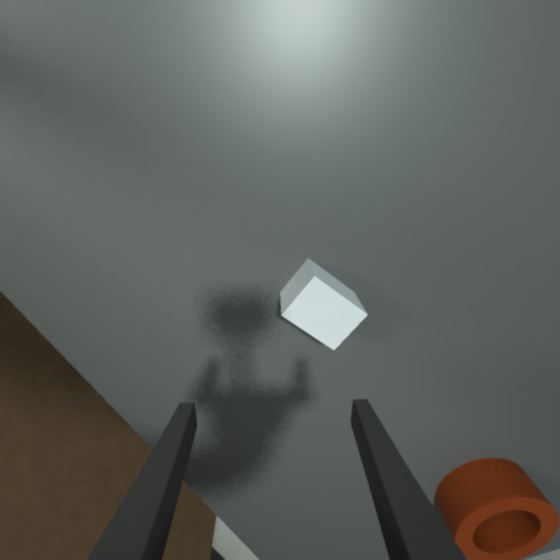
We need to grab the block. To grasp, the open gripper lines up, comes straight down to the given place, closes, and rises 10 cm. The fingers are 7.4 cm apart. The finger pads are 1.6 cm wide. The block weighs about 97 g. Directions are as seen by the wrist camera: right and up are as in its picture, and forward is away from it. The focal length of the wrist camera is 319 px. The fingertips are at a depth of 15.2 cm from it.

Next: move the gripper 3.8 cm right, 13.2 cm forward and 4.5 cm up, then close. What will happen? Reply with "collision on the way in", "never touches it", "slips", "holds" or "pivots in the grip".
holds

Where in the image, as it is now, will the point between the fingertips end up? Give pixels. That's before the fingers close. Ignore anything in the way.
(319, 299)

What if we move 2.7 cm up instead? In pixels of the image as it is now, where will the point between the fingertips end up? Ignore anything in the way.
(274, 356)

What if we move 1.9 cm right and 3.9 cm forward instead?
(307, 385)

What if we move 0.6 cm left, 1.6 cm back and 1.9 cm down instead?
(260, 473)

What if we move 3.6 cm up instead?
(274, 335)
